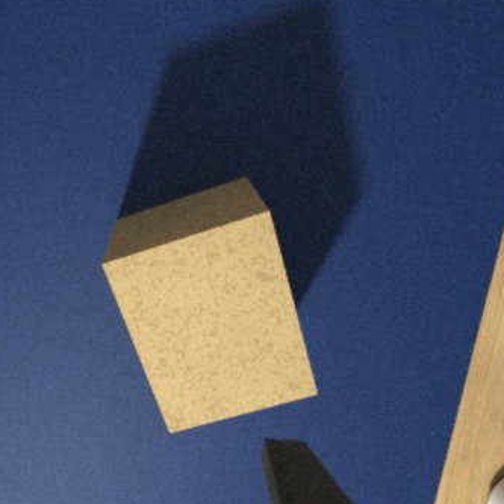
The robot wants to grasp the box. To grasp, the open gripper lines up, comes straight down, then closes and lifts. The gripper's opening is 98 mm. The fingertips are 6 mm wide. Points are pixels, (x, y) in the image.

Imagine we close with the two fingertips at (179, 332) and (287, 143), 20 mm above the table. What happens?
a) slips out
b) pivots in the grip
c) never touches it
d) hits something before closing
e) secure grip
d
